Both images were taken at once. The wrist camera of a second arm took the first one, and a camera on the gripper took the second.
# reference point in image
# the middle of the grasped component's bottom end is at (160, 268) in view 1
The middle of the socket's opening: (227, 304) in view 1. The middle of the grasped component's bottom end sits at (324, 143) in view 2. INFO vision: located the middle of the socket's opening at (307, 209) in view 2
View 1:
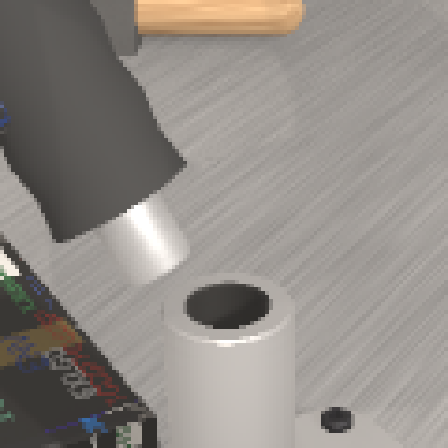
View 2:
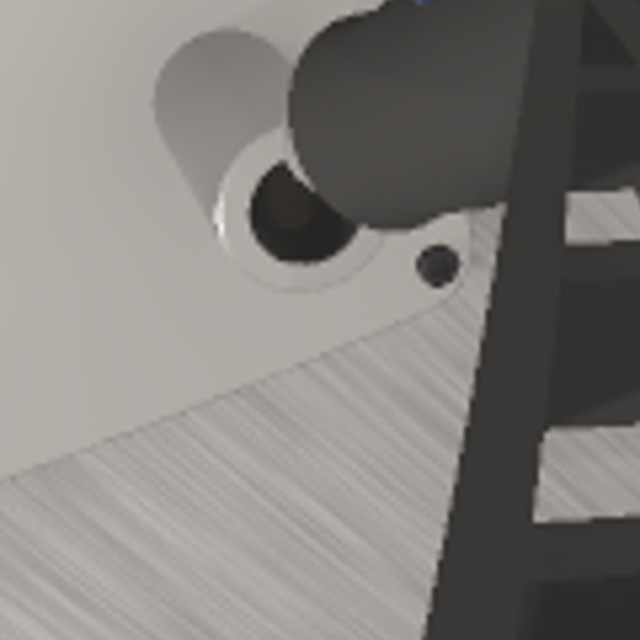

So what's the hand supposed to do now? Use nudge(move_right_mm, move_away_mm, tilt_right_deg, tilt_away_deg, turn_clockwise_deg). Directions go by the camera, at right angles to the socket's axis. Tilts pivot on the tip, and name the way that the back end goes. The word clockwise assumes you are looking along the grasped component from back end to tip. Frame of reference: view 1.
nudge(7.6, 1.4, 27, -16, 0)
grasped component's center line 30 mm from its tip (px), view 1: (26, 44)
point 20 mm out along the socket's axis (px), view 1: (221, 154)
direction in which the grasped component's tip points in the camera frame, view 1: [0.49, 0.85, 0.19]
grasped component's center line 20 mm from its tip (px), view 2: (465, 90)
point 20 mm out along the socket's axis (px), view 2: (365, 286)
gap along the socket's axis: 6.4 mm
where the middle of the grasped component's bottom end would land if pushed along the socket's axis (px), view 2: (306, 124)
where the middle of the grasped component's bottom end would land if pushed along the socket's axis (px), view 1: (163, 314)
